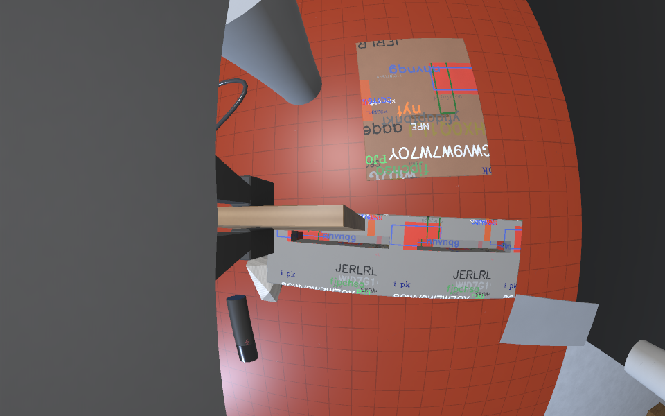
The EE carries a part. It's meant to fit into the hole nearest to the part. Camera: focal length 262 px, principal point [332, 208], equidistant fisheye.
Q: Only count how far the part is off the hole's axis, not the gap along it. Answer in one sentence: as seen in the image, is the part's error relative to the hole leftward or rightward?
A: Its error is leftward.
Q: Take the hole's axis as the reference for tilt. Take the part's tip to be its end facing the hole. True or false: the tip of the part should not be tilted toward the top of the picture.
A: False
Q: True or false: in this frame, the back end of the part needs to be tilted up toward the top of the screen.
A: False
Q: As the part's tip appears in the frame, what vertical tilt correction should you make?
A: Tip tilted up
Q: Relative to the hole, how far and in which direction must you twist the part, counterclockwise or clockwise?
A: Twist it 3° clockwise.
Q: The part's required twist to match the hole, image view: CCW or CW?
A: CW
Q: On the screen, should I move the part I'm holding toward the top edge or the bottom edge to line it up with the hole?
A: bottom
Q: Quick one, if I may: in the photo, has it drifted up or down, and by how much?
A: Up, 10.5 mm
